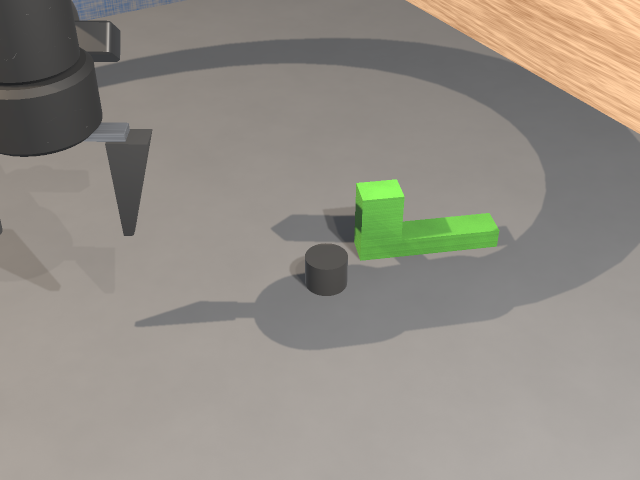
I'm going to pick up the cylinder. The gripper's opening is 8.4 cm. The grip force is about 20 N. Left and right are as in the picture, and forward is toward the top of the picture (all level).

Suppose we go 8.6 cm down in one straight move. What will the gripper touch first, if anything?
Nothing
